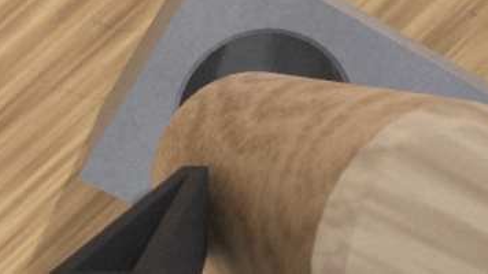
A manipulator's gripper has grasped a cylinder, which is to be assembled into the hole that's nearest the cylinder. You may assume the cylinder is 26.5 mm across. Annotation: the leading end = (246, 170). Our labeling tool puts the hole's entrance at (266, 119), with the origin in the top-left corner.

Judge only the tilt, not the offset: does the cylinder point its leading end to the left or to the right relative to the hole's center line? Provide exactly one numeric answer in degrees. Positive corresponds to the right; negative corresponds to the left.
-17
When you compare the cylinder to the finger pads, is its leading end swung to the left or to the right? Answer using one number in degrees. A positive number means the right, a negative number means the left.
-27
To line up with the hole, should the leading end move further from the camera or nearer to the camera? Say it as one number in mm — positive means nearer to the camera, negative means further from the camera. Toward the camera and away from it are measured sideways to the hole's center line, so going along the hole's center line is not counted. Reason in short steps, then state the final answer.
Leading end at (246, 170), hole at (266, 119)
Gap along the axis ≈ 18.1 mm
Pushed straight in, it lands at (237, 131)
Its miss has a component of 3.4 px further from the camera
Scale that way ≈ 6.31 px/mm
Offset = 3.4 / 6.31 = 0.5 mm
So: 0.5
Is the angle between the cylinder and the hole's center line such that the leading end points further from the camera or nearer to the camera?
Further
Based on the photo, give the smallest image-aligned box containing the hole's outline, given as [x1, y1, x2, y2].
[178, 34, 350, 203]
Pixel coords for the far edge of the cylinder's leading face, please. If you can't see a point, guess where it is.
(269, 249)
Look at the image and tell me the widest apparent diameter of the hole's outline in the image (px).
177 px
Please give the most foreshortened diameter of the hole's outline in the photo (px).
166 px
